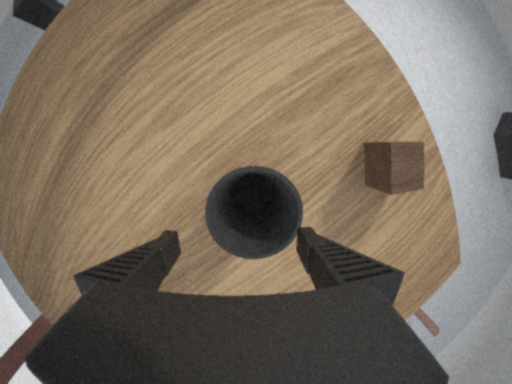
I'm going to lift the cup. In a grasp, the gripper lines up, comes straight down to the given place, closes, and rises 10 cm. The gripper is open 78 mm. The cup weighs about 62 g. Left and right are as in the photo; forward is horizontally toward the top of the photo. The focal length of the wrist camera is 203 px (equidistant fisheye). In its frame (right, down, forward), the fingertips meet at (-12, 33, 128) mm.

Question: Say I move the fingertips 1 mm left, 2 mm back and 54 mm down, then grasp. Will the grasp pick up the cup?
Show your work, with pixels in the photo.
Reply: Open fingertips: (196, 219) and (281, 216)
Their height above the table: 62 mm
Way in: a finger hits the cup at (301, 224).
Answer: No

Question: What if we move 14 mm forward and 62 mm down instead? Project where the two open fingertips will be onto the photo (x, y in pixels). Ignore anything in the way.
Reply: (198, 200) and (282, 197)

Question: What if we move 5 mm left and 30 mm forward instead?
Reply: (167, 199) and (291, 195)

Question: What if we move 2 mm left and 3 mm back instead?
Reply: (177, 246) and (292, 244)

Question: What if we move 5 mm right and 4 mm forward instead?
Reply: (185, 237) and (303, 233)
